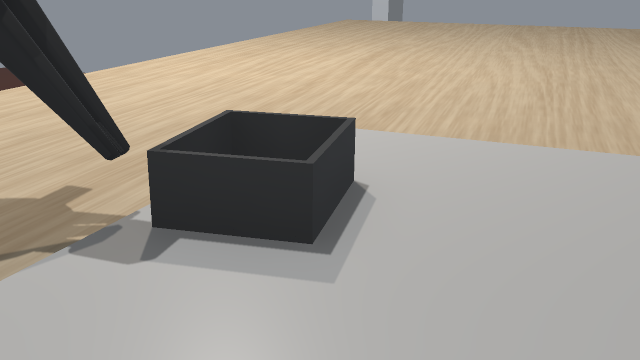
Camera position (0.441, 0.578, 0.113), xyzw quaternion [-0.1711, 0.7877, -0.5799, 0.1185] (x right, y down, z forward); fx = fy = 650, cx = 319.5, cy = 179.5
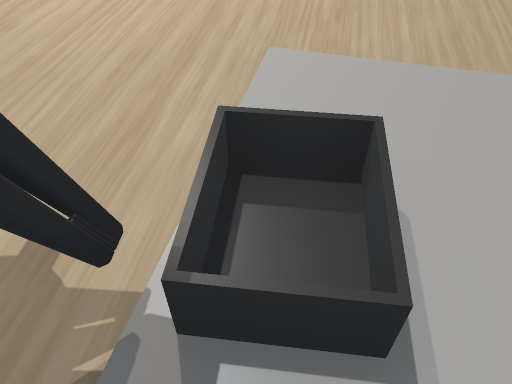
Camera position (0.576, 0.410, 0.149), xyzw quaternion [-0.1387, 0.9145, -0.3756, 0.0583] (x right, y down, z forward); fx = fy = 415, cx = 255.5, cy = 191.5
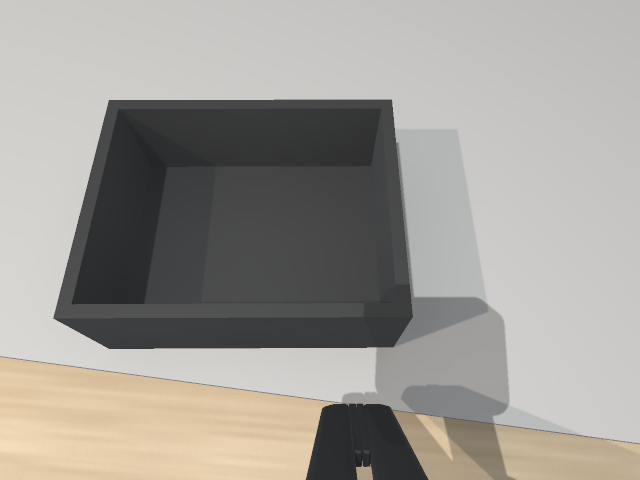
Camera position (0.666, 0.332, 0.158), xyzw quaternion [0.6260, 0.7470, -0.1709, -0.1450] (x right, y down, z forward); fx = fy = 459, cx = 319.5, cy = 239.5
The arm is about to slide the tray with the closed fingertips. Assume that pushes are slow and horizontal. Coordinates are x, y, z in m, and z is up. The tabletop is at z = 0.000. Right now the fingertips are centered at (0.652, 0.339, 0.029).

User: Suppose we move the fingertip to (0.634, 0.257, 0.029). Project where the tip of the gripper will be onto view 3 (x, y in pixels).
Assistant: (88, 296)

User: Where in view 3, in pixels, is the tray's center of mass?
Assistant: (252, 230)

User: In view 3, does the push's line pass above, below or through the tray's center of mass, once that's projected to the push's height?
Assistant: Below it

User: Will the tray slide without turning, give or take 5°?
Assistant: No
